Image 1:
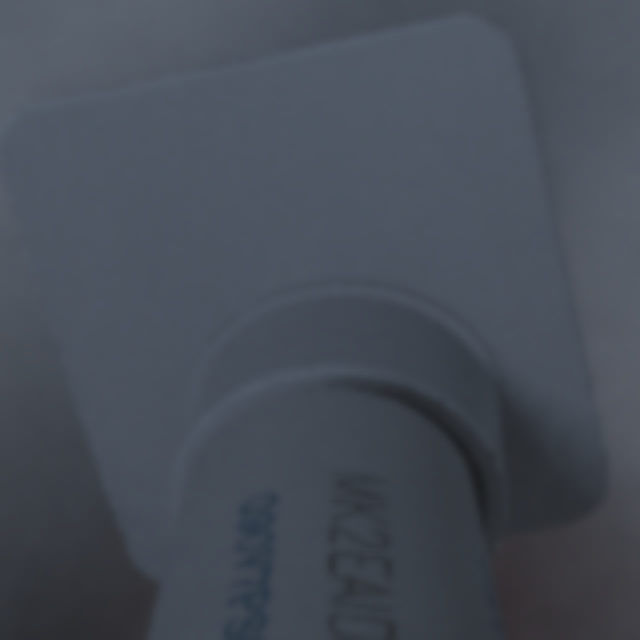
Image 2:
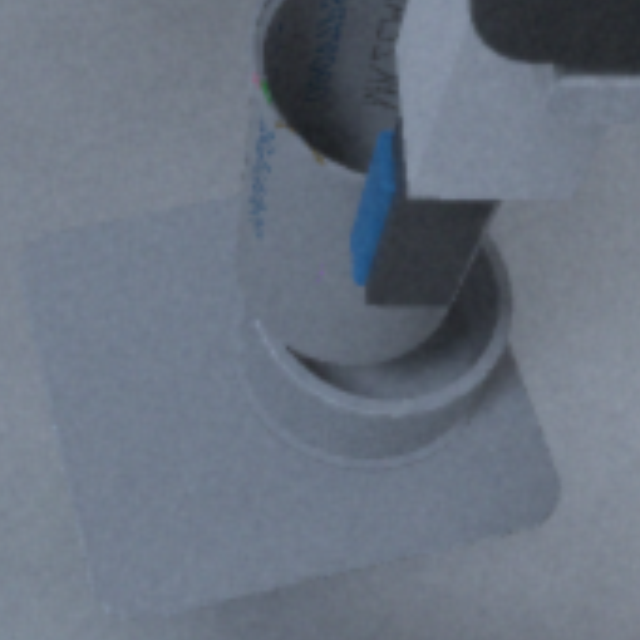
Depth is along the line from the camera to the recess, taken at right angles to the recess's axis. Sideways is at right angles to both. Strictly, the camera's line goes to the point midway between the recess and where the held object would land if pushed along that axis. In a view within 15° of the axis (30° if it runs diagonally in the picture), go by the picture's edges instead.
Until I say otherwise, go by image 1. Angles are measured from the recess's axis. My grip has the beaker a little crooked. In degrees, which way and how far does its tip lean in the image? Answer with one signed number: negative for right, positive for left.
3°
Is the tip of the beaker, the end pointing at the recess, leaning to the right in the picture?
No
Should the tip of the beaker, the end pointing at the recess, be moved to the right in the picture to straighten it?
Yes
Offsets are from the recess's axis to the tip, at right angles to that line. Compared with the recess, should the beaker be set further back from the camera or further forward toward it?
Further back
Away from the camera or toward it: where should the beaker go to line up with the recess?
Away from it
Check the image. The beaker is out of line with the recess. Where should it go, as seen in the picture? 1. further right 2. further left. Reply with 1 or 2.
1
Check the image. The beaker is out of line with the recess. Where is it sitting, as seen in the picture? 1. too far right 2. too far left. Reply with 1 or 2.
2
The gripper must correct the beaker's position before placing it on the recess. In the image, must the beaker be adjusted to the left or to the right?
To the right
